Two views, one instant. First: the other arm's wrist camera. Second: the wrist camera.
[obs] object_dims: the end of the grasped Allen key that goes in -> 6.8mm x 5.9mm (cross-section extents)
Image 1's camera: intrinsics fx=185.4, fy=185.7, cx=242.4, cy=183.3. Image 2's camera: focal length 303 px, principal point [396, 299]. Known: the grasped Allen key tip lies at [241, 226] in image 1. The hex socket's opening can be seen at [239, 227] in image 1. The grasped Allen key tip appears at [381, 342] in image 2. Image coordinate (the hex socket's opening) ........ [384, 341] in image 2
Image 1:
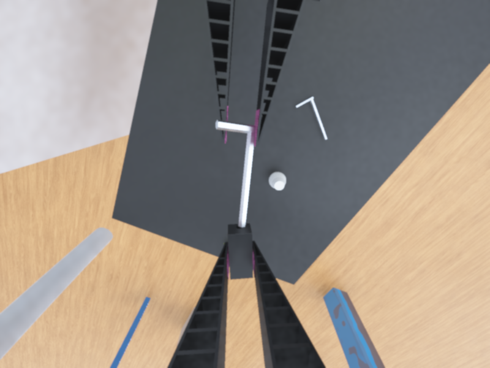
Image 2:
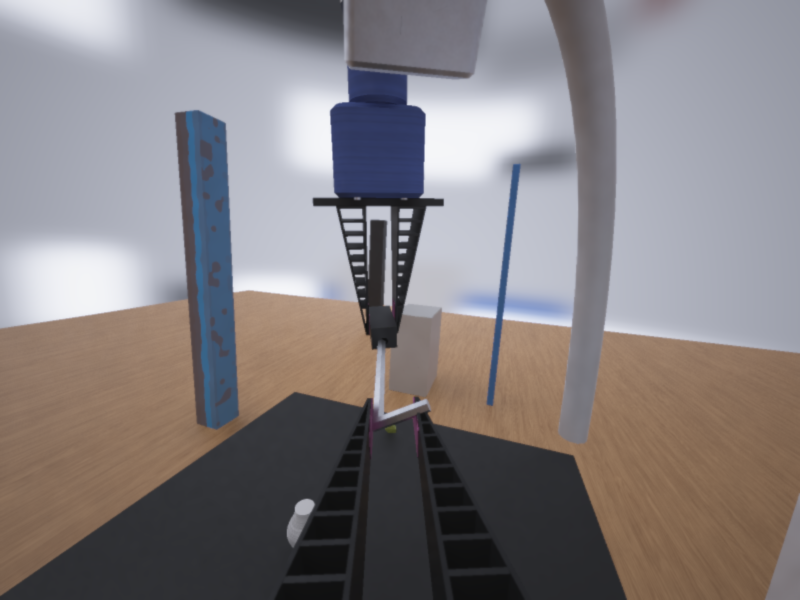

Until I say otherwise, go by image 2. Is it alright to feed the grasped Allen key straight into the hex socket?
Not yet. Swing the grasped Allen key's back end 7.6 deg to the right, pivoting on its tip. Twist it 23.9 deg clockwise, as seen from its back end. Shift the grasped Allen key 0.0022 m to the right. Then slide it straight in.
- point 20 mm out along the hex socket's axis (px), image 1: [238, 206]
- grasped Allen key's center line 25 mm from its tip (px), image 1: [244, 199]
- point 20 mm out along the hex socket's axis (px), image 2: [387, 354]
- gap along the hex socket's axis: 0.0005 m
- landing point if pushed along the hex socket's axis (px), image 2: [381, 342]
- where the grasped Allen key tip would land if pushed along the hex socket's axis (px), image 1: [241, 226]
